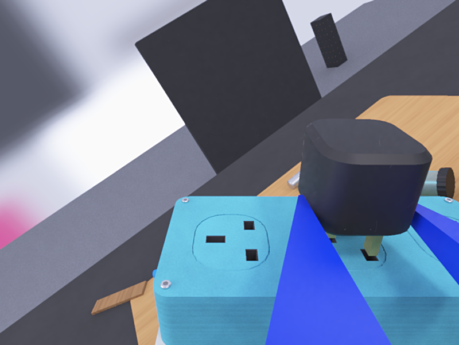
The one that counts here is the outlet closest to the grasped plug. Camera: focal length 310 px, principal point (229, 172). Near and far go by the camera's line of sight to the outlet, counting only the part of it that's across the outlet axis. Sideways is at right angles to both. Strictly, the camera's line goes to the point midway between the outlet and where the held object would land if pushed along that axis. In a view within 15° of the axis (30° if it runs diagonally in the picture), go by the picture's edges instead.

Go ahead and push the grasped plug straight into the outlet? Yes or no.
Yes. It's lined up and straight, so slide it straight in.
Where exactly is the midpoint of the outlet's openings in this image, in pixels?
(340, 239)
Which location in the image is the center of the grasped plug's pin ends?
(341, 236)
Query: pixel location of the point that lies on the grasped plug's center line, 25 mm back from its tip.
(351, 192)
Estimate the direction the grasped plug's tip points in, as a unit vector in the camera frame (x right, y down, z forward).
[0.00, 0.89, 0.46]
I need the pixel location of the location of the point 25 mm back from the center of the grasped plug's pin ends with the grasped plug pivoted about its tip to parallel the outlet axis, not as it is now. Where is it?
(350, 192)
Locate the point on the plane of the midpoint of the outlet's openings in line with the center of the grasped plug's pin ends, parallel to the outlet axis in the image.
(341, 238)
